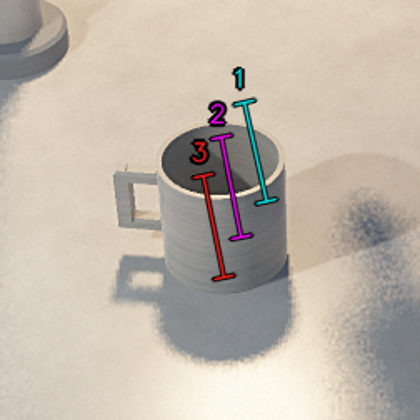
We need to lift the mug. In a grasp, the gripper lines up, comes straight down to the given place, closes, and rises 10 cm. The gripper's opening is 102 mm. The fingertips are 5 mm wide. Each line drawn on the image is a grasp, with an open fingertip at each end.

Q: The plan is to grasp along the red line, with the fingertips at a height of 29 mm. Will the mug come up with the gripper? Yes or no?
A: Yes
